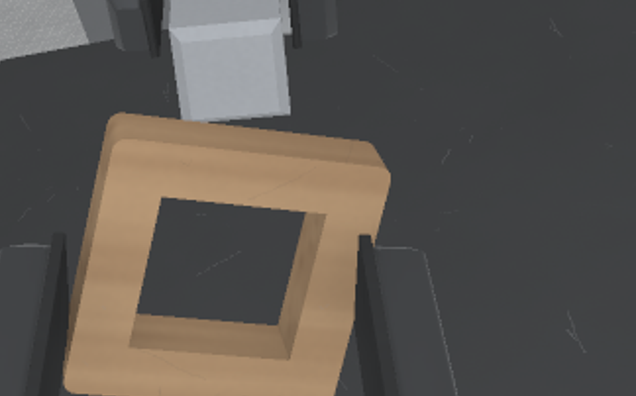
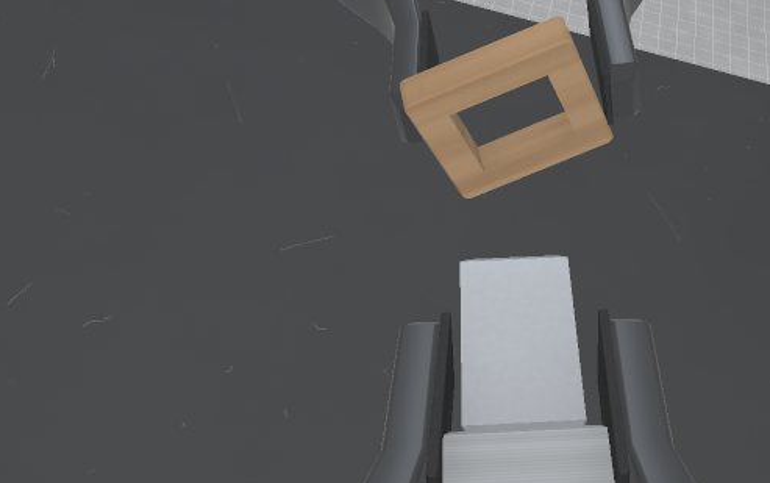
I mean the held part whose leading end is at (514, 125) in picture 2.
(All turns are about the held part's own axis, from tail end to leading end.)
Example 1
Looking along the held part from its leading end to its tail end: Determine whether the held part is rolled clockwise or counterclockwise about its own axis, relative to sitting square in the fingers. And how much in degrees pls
12 deg counterclockwise
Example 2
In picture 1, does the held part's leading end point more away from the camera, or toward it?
Away
